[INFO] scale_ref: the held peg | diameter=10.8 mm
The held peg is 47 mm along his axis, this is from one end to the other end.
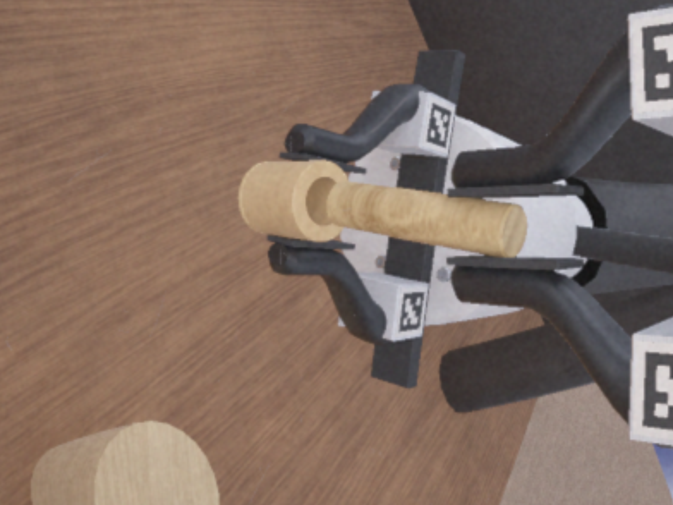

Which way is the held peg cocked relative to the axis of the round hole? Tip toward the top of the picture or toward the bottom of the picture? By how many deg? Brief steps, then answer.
Tip at (341, 203)
30 mm back along its center line: (444, 220)
If it were straight, that would be at (441, 209)
The difference has a component of 10.7 px toward the bottom of the picture
At about 4.89 px/mm, that's 10.7 / 4.89 = 2.2 mm
Its back end leans asin(2.2 / 30) = 4° that way, so its tip points toward the top of the picture
=> 4° up

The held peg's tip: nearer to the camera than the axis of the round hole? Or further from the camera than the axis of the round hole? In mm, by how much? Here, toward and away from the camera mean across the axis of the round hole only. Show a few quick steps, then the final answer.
Tip at (341, 203), round hole at (324, 201)
Gap along the axis ≈ 3.8 mm
Pushed straight in, it lands at (331, 202)
Its miss has a component of 6.6 px further from the camera
Scale that way ≈ 3.12 px/mm
Offset = 6.6 / 3.12 = 2.1 mm
=> 2.1 mm further

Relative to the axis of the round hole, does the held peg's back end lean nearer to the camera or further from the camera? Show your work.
If it were straight, the held peg would be seen about 43° from end-on
It's seen about 45° from end-on
Its back end leans 45 - 43 = 2° further from the camera, so its tip points nearer to the camera
=> further
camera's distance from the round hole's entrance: 14.6 cm
